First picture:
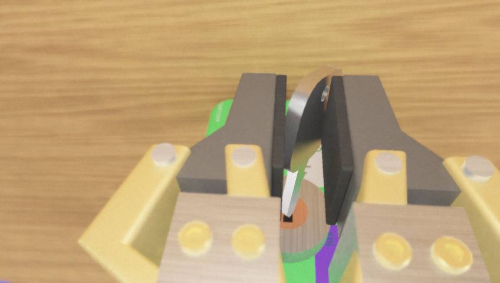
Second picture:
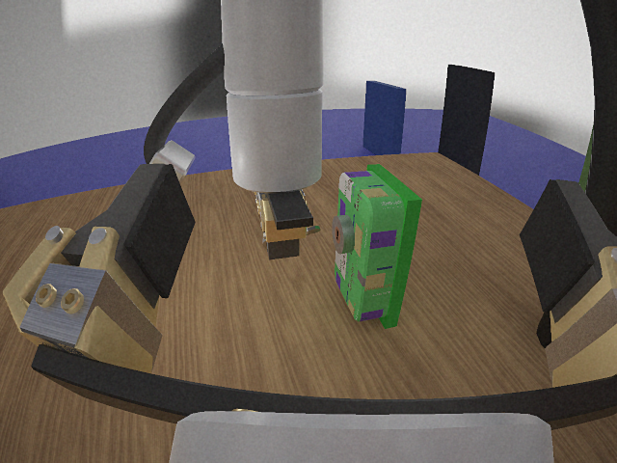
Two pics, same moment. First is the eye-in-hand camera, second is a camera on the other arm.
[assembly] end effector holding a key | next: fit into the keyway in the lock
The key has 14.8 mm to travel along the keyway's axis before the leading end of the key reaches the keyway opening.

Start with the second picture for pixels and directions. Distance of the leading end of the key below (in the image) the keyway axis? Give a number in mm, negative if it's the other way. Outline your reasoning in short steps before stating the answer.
Tip at (320, 228), keyway at (337, 235)
Gap along the axis ≈ 14.8 mm
Pushed straight in, it lands at (338, 225)
Its miss has a component of 9.0 px up in the image
Scale that way ≈ 1.27 px/mm
Offset = 9.0 / 1.27 = 7.1 mm
=> -7.1
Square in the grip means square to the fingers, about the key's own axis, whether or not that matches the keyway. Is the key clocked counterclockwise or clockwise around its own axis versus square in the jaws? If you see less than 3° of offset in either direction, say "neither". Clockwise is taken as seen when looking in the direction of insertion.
Clockwise
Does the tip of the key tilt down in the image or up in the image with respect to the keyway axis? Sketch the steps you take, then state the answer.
Tip at (320, 228)
30 mm back along its center line: (283, 240)
If it were straight, that would be at (281, 232)
The difference has a component of 8.0 px down in the image
At about 1.3 px/mm, that's 8.0 / 1.3 = 6.2 mm
Its back end leans asin(6.2 / 30) = 12° that way, so its tip points up in the image
=> Up
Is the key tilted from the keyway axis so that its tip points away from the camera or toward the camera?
Toward
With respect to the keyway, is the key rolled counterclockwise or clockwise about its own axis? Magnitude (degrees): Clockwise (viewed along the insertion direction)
29° clockwise
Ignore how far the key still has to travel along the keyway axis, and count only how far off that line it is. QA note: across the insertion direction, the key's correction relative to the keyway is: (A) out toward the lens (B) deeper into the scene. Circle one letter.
B
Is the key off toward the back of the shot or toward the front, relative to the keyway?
Toward the front
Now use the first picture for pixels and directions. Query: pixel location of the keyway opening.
(288, 211)
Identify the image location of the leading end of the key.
(287, 213)
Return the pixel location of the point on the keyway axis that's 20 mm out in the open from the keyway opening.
(290, 180)
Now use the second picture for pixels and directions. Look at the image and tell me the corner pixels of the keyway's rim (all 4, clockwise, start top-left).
(337, 229), (338, 231), (337, 240), (336, 238)
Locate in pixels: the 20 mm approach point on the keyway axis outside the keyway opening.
(313, 238)
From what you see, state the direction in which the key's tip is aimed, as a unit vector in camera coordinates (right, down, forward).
[0.94, -0.32, -0.11]
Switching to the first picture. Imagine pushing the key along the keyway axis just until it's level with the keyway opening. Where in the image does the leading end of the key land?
(286, 233)
